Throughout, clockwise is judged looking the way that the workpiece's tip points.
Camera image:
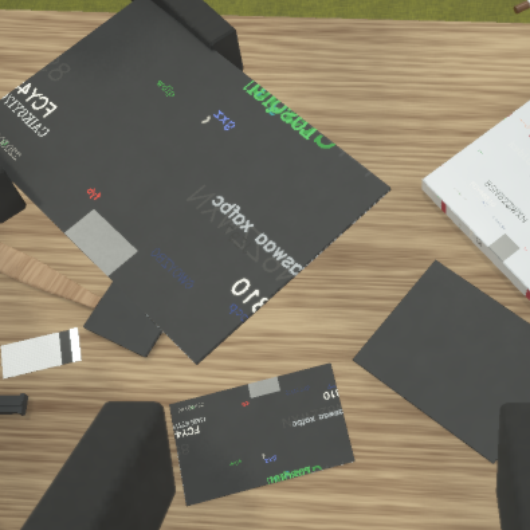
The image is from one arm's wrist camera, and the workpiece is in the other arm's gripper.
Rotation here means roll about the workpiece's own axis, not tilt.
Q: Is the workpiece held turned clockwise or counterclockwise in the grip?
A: Clockwise
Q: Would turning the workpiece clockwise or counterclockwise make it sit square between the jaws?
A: Counterclockwise
